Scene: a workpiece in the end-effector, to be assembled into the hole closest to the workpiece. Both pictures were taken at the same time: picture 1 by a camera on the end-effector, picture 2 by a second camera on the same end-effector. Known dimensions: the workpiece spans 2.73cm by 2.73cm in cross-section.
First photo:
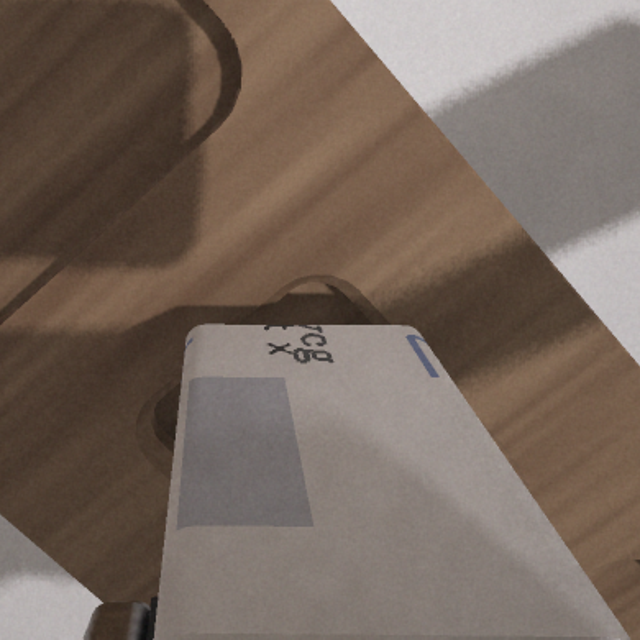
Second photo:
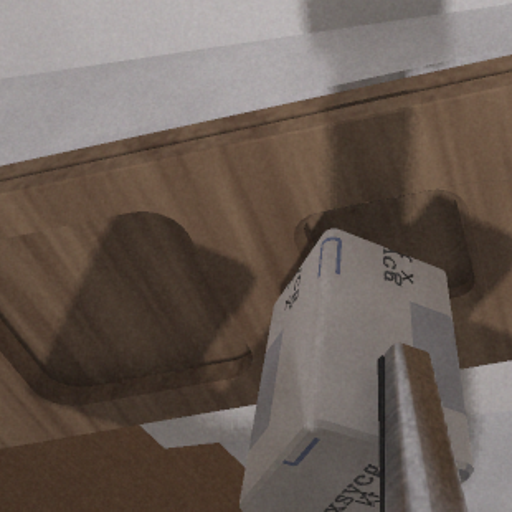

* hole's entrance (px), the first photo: (307, 435)
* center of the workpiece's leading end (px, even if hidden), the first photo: (300, 426)
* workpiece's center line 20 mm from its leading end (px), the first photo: (334, 588)
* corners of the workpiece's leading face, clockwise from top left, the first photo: (191, 326), (415, 327), (400, 518), (193, 516)
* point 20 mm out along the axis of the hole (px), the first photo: (341, 577)
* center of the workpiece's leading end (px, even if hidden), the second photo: (358, 289)
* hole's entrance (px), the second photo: (392, 264)
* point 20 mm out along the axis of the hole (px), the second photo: (397, 353)
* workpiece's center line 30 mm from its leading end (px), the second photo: (354, 457)
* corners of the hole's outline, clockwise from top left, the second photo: (297, 223), (454, 192), (480, 300), (339, 326)
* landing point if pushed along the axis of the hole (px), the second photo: (359, 260)
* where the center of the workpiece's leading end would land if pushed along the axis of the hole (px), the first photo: (291, 388)

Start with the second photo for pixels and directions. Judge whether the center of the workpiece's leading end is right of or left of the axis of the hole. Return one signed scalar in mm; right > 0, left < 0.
-7.4

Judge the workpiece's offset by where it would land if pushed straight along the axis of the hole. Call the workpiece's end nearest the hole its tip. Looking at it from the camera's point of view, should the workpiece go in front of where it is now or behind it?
behind

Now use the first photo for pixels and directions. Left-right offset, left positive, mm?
0.7 mm

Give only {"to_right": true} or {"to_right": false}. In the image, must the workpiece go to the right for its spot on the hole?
{"to_right": true}

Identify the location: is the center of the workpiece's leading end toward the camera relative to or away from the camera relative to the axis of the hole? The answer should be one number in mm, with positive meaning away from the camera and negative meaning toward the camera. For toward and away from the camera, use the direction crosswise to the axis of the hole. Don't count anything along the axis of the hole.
-7.5

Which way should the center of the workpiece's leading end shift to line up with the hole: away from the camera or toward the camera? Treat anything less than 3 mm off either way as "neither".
away
